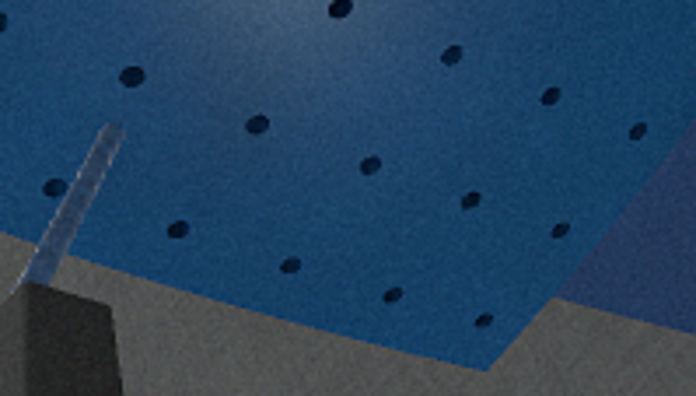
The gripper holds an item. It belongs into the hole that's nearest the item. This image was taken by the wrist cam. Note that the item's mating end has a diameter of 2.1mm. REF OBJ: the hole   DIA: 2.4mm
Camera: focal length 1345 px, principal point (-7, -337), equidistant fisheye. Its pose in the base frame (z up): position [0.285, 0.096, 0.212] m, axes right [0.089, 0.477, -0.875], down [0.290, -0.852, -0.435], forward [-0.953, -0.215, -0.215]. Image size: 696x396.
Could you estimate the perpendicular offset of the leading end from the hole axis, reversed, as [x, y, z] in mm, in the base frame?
[0.0, 3.2, 0.0]

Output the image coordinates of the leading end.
(119, 120)

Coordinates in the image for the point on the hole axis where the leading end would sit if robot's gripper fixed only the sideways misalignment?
(137, 94)

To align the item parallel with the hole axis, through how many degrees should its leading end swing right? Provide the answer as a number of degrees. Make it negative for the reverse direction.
-17

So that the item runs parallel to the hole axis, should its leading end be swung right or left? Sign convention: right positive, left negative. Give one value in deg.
-17

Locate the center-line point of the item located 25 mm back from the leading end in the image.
(52, 249)

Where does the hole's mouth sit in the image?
(132, 77)

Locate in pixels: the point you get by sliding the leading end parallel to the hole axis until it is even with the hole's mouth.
(114, 103)

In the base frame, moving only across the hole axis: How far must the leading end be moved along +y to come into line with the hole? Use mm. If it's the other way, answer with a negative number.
+3.2

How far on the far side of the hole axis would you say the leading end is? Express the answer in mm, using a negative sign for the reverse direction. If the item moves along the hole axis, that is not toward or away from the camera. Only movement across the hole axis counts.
+2.3

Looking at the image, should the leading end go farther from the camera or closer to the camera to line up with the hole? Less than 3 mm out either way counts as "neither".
neither

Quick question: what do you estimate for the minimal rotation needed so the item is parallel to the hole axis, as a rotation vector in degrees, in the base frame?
[0, 25, -1]

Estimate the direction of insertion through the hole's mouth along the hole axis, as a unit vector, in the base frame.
[-1.00, 0.00, 0.00]

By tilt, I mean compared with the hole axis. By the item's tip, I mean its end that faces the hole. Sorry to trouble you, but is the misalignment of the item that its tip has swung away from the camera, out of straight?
Yes

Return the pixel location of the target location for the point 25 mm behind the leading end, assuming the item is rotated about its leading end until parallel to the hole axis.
(175, 313)

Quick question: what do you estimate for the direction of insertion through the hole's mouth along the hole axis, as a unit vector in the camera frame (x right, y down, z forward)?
[-0.09, -0.29, 0.95]

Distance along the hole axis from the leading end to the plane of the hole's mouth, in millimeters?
2.7 mm

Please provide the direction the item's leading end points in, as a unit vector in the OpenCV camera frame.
[0.28, -0.06, 0.96]

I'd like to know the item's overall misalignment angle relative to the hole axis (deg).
25°
